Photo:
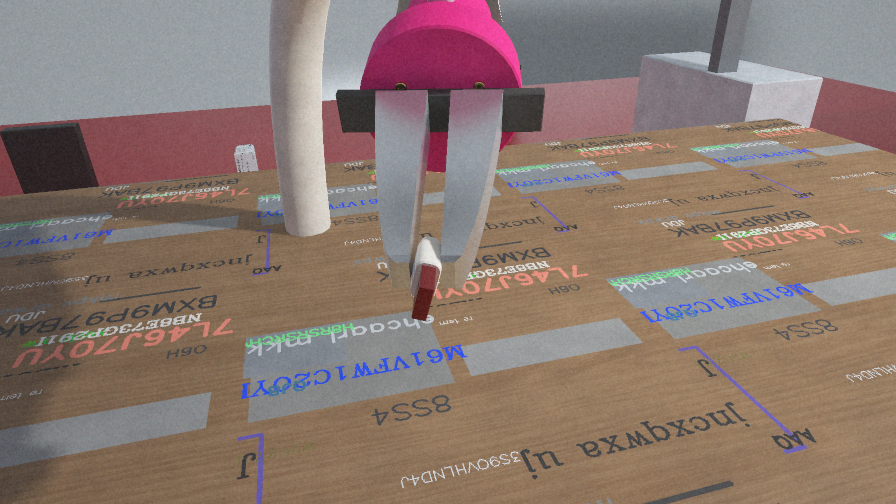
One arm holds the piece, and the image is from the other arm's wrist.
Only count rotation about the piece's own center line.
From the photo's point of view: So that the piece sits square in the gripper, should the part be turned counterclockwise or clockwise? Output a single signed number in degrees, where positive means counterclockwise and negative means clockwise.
15
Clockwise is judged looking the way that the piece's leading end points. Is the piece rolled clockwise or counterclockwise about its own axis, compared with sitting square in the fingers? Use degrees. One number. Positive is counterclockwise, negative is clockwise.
15
